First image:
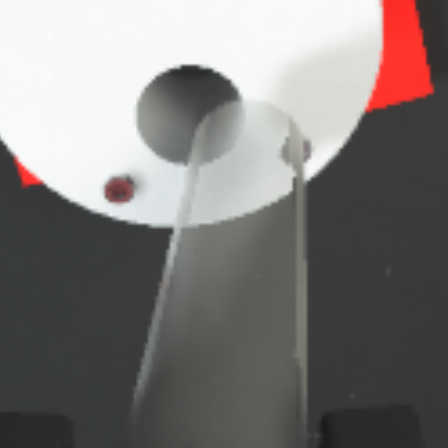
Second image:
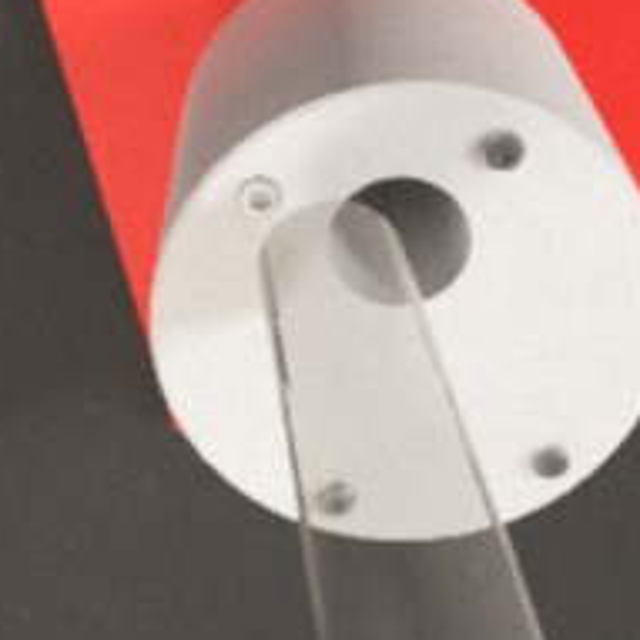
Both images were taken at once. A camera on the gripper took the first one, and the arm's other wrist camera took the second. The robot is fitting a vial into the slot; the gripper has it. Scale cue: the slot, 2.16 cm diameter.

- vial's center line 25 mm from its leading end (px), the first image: [242, 207]
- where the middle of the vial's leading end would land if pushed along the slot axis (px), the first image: [245, 124]
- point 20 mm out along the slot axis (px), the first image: [190, 156]
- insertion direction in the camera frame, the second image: [-0.01, -0.64, 0.77]
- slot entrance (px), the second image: [400, 242]
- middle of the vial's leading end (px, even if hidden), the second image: [330, 264]
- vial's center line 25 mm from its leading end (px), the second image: [353, 350]
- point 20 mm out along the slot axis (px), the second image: [410, 305]
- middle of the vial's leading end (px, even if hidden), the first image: [248, 148]
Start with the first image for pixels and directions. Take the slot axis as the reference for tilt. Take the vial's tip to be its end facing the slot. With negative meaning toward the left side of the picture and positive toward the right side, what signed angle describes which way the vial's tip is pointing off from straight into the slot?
+5°
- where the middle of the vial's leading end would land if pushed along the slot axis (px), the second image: [327, 229]
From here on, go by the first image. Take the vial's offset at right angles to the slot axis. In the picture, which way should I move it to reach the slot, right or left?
left
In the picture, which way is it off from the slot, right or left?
right
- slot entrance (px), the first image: [190, 116]
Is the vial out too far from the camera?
Yes
